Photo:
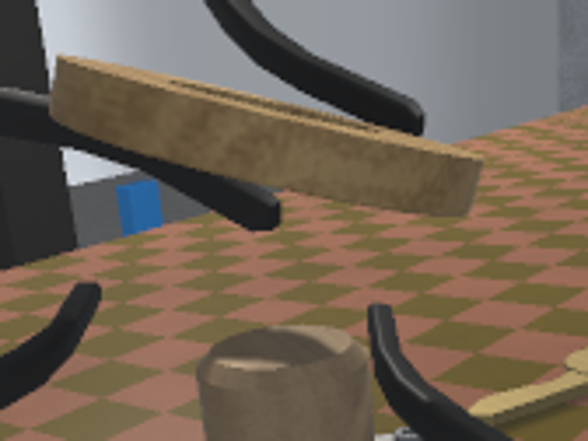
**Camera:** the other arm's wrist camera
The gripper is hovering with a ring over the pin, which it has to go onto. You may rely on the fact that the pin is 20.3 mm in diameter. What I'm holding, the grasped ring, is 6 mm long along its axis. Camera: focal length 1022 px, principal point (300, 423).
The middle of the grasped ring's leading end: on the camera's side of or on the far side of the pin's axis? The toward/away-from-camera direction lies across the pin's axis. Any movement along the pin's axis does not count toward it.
camera's side
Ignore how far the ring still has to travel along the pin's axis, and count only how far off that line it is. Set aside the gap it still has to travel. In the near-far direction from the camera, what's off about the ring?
It's too near the camera.
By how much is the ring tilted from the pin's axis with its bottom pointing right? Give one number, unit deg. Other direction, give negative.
-18
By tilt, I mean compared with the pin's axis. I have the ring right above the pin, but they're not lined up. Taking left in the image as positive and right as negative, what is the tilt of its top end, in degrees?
-18°
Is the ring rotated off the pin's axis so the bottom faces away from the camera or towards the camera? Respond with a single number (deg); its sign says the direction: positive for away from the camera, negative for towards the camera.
-2
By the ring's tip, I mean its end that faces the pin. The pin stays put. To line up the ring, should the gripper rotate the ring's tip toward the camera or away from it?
Rotate the tip 2° away from the camera.
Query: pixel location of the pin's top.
(280, 345)
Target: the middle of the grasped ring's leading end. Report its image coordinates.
(263, 162)
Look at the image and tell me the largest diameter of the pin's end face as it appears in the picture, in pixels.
142 px
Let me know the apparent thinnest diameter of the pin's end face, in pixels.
42 px
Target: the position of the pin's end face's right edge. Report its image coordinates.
(351, 338)
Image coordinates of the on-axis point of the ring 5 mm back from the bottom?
(273, 113)
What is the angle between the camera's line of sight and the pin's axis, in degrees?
73 deg
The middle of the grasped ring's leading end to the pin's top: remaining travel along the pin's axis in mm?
21 mm
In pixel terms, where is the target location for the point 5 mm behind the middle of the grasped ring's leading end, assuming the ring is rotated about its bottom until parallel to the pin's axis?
(258, 112)
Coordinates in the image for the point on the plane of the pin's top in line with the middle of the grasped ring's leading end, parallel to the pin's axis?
(282, 354)
